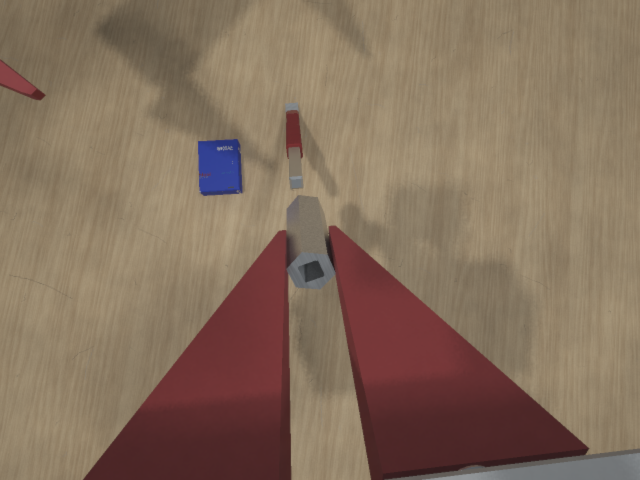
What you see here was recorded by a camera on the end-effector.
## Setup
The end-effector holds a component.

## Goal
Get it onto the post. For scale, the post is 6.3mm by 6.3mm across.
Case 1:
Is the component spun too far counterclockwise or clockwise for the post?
Counterclockwise
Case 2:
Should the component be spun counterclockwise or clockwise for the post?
Clockwise
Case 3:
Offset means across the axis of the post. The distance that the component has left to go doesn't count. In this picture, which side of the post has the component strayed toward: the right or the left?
It has strayed toward the right.
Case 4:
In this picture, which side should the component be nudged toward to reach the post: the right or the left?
It should be nudged toward the left.
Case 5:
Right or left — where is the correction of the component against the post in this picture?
Left
